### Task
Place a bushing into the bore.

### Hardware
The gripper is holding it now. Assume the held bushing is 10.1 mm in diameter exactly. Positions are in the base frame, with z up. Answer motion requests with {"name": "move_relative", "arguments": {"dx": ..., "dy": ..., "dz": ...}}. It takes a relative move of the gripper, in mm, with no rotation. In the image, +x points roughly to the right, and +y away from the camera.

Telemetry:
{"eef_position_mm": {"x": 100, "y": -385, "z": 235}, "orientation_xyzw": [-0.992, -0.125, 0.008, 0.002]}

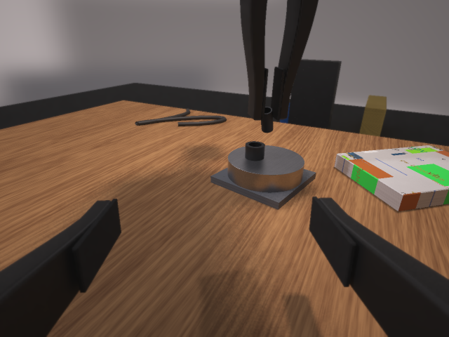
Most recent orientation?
[-0.992, -0.125, 0.008, 0.002]

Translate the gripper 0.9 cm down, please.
{"name": "move_relative", "arguments": {"dx": 0, "dy": 0, "dz": -9}}
